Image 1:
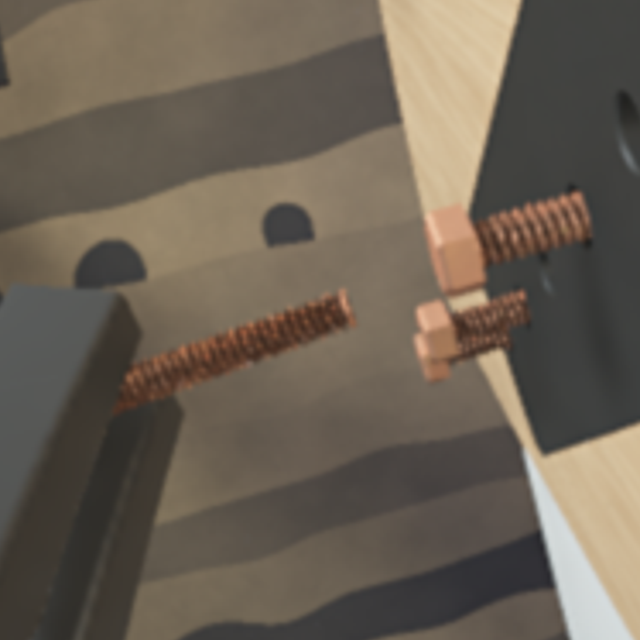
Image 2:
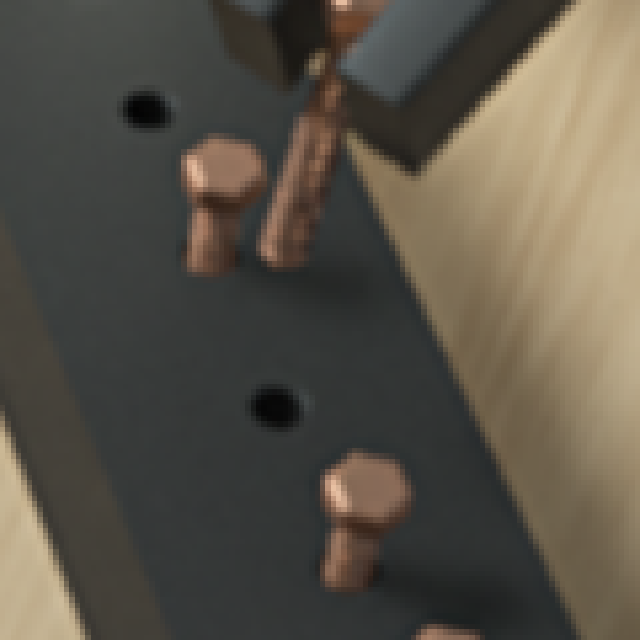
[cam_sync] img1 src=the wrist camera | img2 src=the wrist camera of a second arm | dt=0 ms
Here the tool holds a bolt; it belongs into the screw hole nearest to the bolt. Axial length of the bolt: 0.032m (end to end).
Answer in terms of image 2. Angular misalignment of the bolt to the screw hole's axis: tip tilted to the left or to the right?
Left

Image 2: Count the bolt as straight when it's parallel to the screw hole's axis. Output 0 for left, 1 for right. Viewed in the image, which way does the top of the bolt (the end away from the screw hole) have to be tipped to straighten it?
0

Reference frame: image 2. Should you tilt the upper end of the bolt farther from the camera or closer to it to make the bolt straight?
farther

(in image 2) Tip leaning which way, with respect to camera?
Away from the camera.

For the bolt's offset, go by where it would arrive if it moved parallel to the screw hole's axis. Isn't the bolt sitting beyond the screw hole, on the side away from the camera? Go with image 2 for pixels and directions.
Yes

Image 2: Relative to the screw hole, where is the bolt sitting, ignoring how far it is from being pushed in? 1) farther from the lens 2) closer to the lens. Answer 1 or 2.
1
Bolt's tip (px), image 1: (350, 308)
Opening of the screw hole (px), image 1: (545, 270)
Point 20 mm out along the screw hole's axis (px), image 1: (345, 328)
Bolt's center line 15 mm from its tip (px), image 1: (201, 361)
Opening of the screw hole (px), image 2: (278, 407)
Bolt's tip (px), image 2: (285, 248)
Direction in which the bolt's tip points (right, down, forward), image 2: [-0.07, 0.42, 0.90]
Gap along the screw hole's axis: 1.90 cm
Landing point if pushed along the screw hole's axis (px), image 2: (257, 394)
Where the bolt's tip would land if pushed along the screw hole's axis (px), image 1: (544, 252)

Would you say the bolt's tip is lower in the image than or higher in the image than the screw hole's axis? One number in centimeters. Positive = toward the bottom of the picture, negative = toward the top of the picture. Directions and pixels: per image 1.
-0.17

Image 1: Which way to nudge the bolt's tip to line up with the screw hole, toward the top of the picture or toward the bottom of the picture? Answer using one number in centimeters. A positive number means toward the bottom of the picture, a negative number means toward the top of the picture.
0.17
